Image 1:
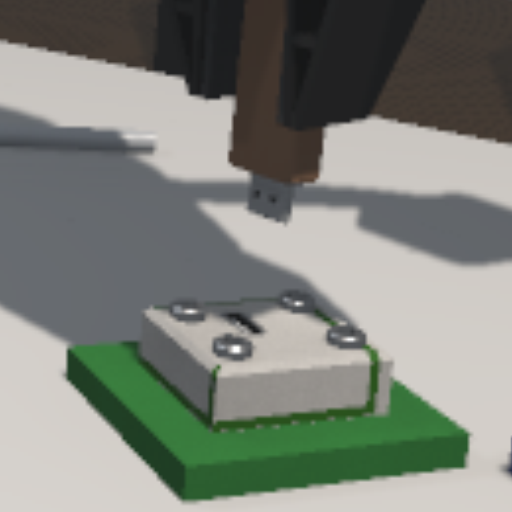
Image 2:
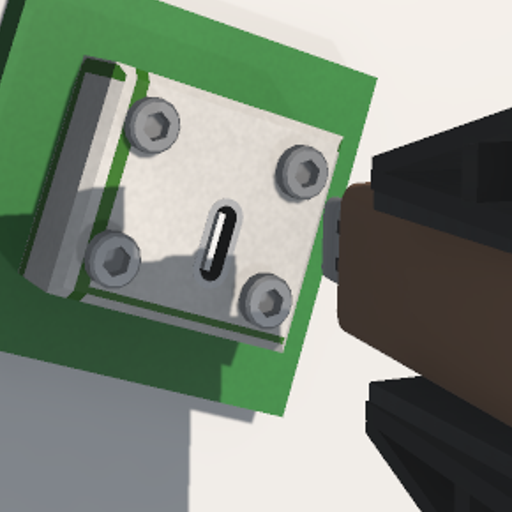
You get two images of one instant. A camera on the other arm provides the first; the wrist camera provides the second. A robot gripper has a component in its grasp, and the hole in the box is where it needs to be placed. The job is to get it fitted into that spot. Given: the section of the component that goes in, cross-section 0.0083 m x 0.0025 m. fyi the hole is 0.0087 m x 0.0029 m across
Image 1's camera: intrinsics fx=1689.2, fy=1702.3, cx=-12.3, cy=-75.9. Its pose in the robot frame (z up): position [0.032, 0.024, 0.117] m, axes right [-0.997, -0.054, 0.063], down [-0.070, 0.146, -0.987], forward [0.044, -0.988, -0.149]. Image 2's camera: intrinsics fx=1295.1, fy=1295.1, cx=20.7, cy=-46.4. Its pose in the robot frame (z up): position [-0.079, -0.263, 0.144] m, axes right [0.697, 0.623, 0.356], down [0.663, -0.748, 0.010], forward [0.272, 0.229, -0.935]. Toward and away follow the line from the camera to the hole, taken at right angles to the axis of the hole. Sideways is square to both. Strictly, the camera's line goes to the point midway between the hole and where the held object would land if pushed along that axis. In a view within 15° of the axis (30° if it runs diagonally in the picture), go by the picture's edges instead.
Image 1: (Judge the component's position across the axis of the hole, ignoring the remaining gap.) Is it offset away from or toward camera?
Toward
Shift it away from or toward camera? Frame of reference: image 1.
Away
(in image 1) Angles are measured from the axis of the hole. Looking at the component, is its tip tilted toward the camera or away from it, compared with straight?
toward
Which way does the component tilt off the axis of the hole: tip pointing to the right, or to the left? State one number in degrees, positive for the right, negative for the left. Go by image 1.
-1
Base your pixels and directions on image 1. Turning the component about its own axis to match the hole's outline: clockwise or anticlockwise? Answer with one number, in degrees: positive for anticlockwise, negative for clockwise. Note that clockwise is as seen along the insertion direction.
-17
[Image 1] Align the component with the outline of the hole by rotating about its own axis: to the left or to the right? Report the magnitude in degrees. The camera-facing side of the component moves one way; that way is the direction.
Left, 17°
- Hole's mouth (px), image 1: [243, 323]
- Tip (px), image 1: [268, 216]
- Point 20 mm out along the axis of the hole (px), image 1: [253, 203]
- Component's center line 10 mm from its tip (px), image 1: [274, 154]
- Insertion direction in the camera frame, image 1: [-0.06, 0.99, 0.15]
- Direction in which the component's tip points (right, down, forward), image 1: [-0.09, 0.99, 0.10]
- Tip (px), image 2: [332, 237]
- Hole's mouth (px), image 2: [218, 243]
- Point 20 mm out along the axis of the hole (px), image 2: [319, 287]
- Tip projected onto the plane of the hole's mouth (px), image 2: [232, 200]
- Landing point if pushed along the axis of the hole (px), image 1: [257, 335]
